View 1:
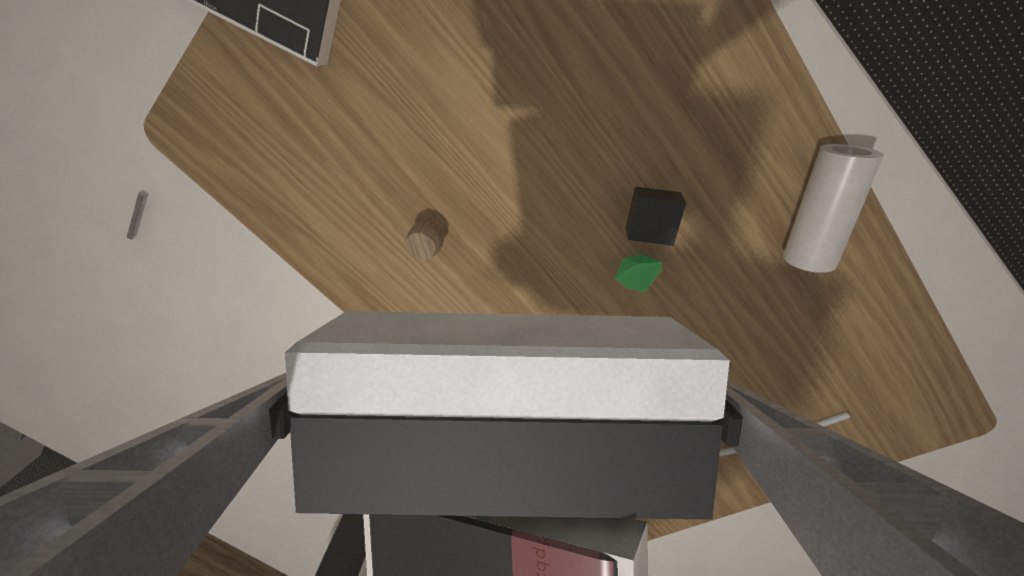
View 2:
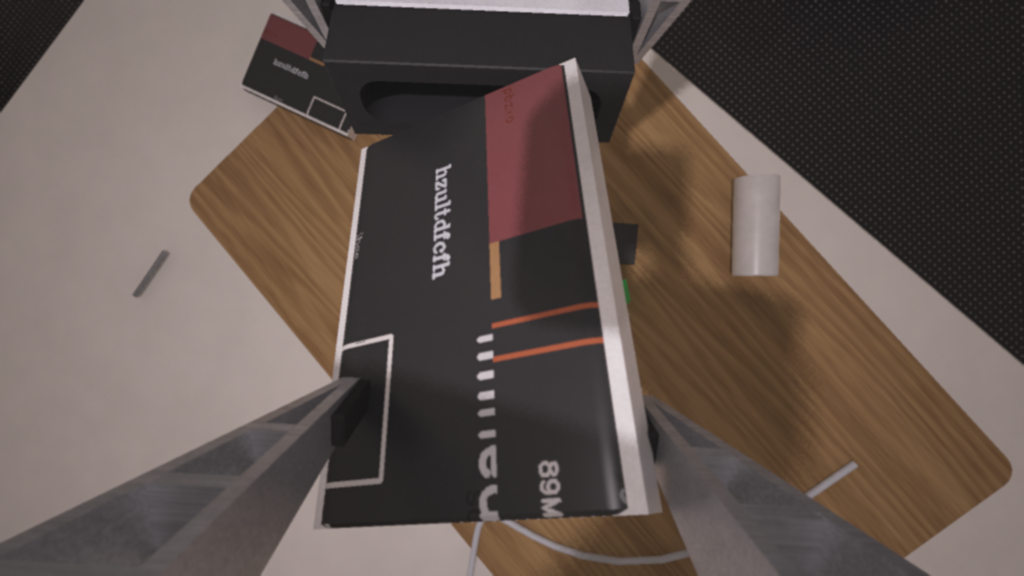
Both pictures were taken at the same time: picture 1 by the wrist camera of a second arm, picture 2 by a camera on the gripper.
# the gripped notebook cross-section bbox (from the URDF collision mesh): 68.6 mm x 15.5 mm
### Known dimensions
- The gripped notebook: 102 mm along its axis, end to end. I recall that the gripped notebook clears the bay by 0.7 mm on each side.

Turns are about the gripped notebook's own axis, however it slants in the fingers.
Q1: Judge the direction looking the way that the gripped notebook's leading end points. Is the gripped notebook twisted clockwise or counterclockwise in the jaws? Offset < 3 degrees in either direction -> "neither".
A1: counterclockwise
